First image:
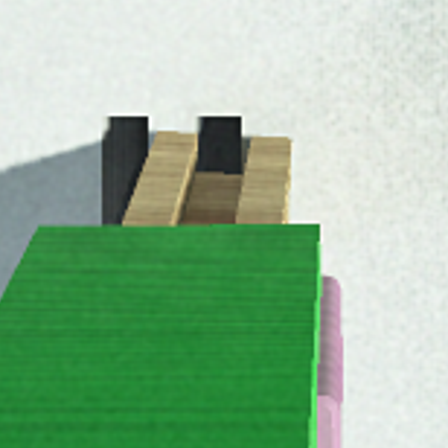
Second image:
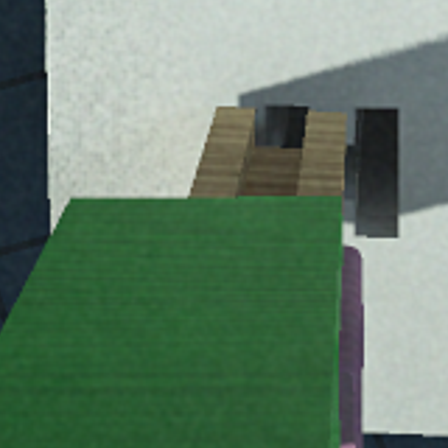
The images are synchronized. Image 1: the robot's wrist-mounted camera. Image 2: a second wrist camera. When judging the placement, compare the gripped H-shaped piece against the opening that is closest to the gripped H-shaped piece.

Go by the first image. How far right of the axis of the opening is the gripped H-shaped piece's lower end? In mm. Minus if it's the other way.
6
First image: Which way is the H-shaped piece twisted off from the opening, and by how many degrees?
Clockwise, 2°
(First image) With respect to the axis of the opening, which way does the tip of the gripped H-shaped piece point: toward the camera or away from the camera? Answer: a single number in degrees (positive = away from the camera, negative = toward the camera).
-3
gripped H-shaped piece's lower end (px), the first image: (222, 197)
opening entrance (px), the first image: (171, 186)
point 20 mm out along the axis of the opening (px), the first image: (152, 251)
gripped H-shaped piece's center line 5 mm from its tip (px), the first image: (219, 215)
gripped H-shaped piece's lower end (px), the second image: (279, 170)
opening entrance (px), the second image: (331, 171)
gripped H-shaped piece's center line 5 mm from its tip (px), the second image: (276, 187)
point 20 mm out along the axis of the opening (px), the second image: (321, 254)
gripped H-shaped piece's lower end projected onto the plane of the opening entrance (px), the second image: (281, 164)
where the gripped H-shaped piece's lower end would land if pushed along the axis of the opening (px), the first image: (223, 192)
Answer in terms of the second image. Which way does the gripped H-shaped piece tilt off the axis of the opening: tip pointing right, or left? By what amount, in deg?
1° left
